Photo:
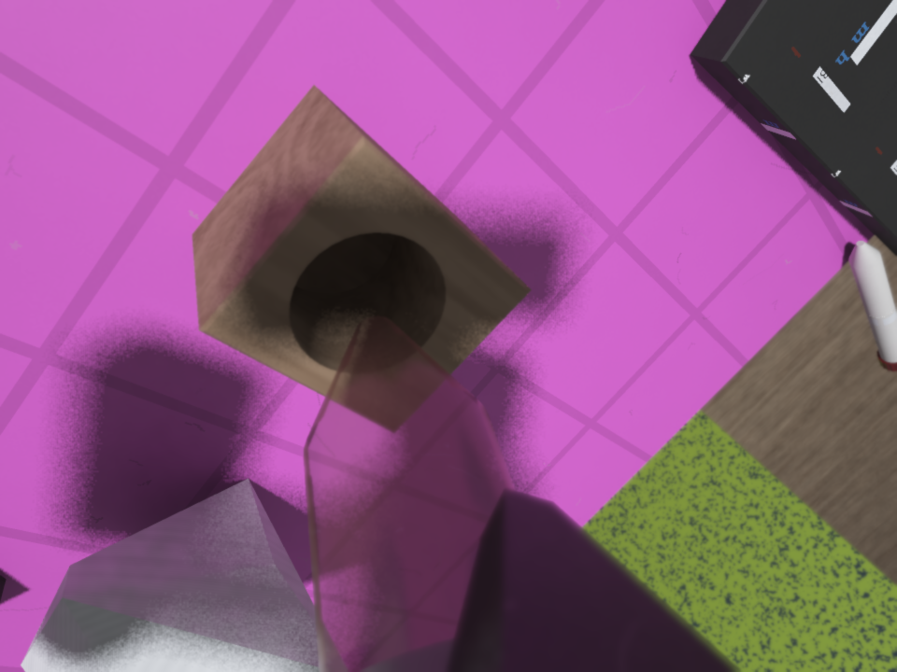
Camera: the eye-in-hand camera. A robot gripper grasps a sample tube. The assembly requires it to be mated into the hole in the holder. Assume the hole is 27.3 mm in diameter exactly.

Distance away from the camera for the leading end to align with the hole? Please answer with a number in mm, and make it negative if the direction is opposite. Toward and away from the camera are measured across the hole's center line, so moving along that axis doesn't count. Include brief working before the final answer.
Leading end at [375, 330], hole at [371, 307]
Gap along the axis ≈ 3.2 mm
Pushed straight in, it lands at [370, 321]
Its miss has a component of 12.0 px farther from the camera
Scale that way ≈ 4.89 px/mm
Offset = 12.0 / 4.89 = 2.5 mm
Answer: -2.5
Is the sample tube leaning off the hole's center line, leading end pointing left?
no
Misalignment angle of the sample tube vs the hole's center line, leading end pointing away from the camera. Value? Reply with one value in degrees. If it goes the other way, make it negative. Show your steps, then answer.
If it were straight, the sample tube would be seen about 35° from end-on
It's seen about 44° from end-on
Its tail end leans 44 - 35 = 9° farther from the camera, so its leading end points closer to the camera
Answer: -9
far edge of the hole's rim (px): [399, 362]
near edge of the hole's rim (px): [337, 242]
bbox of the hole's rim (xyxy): [289, 232, 445, 373]
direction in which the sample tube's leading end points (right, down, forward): [-0.23, -0.69, 0.69]
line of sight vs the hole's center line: 33°
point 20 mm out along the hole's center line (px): [406, 374]
